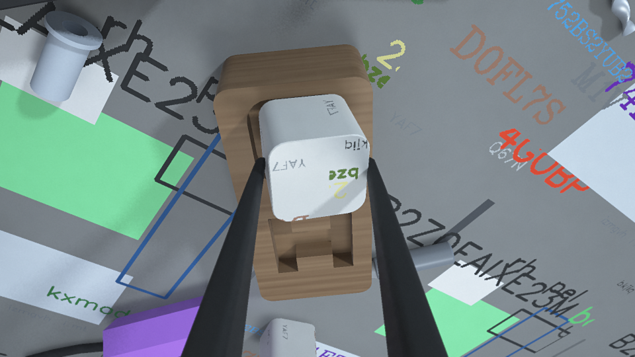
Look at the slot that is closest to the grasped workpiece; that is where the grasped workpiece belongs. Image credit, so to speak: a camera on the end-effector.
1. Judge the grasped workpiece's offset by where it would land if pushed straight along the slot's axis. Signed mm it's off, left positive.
-1.3 mm

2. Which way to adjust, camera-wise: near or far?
Far.

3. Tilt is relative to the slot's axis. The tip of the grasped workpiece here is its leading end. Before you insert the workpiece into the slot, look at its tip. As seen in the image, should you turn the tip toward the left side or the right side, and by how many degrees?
The right side, 8 degrees

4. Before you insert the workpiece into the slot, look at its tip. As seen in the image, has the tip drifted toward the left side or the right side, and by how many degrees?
The left side, 8 degrees

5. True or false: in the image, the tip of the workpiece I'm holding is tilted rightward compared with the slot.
False

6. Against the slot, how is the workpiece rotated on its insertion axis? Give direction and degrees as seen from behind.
Clockwise 4°

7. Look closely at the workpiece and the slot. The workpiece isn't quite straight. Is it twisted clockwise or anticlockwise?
clockwise
